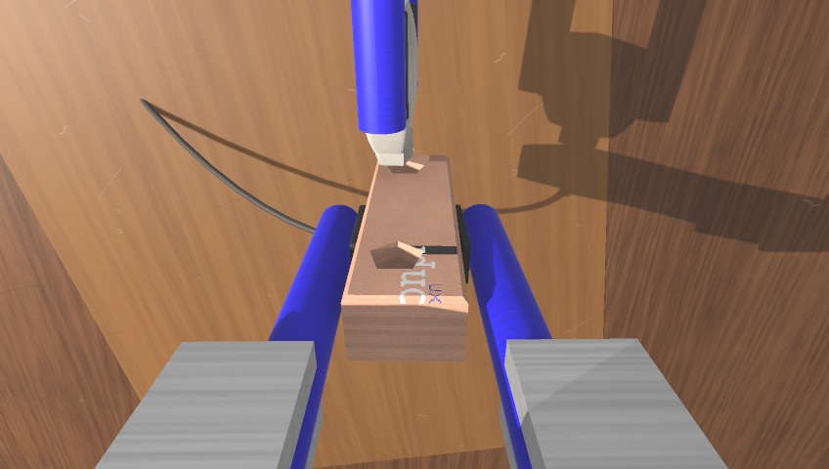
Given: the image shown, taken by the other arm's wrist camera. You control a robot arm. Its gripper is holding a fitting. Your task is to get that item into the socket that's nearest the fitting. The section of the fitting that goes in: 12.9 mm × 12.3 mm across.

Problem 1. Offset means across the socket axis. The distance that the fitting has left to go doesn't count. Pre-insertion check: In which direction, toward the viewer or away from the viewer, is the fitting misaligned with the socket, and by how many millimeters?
Toward the viewer, 3.3 mm

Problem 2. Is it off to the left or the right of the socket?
left

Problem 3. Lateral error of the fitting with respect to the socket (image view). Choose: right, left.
Left

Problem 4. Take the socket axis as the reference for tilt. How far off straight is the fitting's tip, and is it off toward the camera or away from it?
5°, away from the camera
